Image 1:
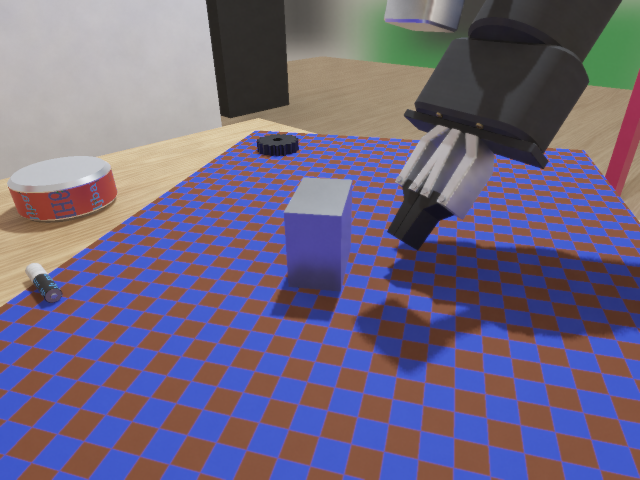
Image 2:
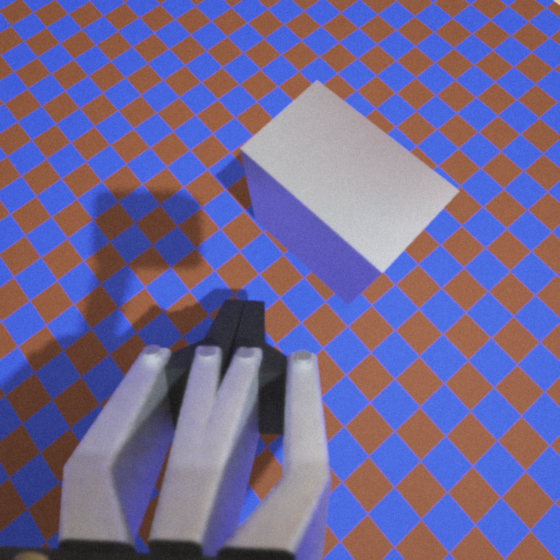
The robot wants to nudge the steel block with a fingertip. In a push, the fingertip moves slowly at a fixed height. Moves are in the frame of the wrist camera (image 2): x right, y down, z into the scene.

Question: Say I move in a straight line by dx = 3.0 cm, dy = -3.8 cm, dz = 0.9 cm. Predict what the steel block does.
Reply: It slides along with almost no turn.

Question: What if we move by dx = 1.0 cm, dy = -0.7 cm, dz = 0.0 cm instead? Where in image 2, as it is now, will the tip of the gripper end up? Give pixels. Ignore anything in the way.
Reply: [272, 308]
